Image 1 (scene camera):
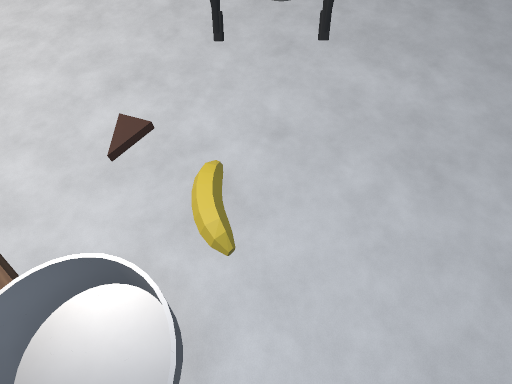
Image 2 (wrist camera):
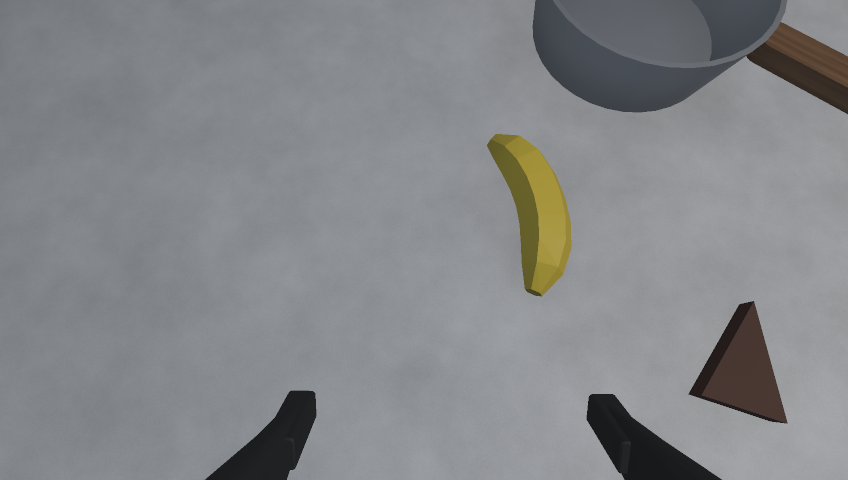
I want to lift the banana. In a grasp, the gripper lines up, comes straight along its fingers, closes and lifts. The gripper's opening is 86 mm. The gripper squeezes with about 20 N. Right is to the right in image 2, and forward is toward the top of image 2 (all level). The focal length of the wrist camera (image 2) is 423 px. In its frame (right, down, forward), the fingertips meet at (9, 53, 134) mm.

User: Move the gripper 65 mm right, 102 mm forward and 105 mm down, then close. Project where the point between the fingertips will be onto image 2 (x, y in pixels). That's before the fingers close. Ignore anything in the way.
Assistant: (540, 220)

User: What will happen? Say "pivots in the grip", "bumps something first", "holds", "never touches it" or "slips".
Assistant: holds

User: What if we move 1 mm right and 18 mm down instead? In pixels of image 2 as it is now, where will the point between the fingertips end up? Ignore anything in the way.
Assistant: (452, 402)
